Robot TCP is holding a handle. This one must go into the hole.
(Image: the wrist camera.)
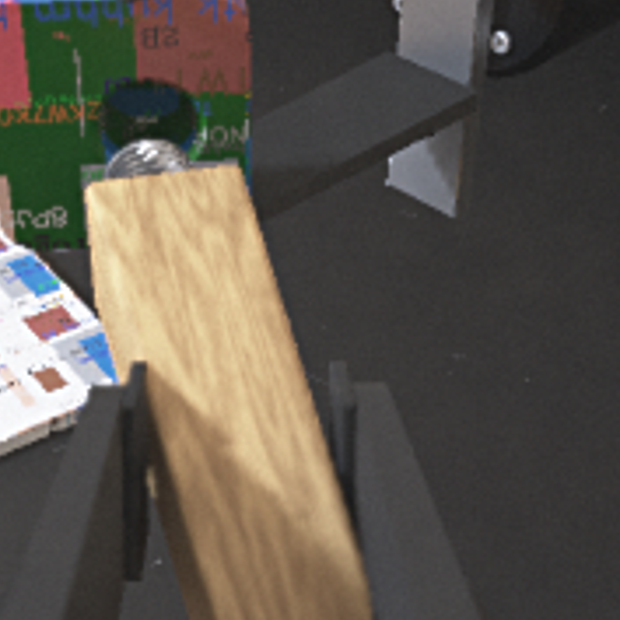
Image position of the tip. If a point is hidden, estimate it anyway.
[148, 177]
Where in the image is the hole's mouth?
[148, 129]
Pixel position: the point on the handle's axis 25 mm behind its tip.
[174, 262]
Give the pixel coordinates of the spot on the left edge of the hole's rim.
[97, 130]
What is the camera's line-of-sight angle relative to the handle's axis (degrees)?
33.2°
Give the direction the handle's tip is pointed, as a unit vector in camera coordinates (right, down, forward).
[-0.19, -0.54, 0.82]
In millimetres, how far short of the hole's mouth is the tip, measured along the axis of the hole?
6.7 mm
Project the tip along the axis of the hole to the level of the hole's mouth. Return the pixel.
[148, 156]
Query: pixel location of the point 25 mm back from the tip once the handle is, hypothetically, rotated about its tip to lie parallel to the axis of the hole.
[149, 266]
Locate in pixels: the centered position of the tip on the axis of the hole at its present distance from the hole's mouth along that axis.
[148, 150]
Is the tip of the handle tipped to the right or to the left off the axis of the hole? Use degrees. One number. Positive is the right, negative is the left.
-8.8
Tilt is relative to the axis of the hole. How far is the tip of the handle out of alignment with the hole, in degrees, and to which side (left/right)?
8.8 degrees, left
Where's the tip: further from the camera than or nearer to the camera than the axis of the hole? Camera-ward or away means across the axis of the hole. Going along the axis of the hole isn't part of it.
further
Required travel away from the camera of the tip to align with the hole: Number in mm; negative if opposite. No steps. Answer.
-5.4
